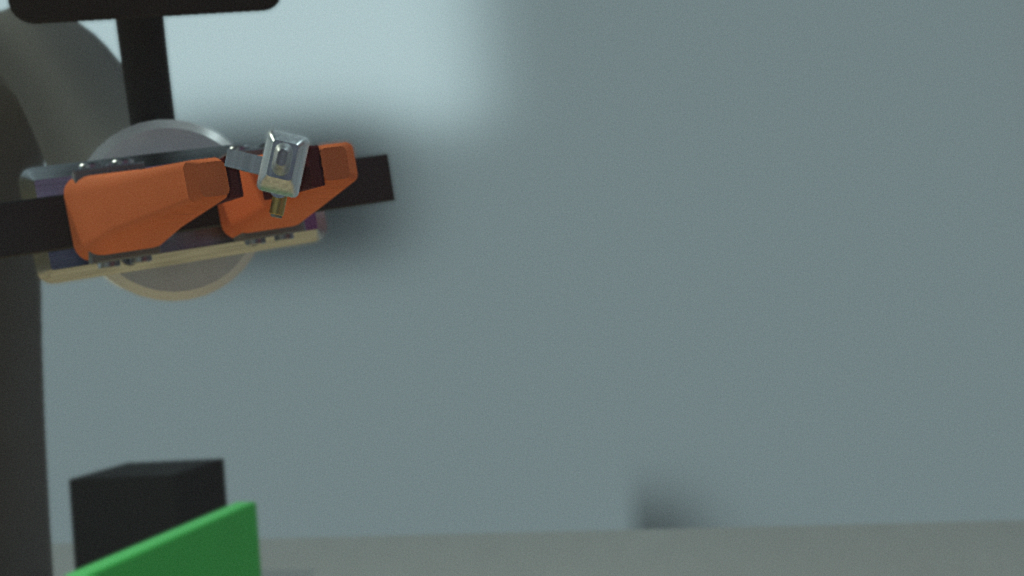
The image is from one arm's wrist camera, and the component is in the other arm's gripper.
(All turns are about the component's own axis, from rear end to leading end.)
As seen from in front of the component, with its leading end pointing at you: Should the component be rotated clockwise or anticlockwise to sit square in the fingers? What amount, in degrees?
21.9° anticlockwise
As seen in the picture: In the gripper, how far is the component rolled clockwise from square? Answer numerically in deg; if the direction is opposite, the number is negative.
21.9
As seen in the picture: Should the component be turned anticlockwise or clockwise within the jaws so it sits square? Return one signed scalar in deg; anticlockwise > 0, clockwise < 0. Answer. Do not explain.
21.9
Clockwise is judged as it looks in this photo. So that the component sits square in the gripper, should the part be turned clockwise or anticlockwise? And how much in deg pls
21.9° anticlockwise
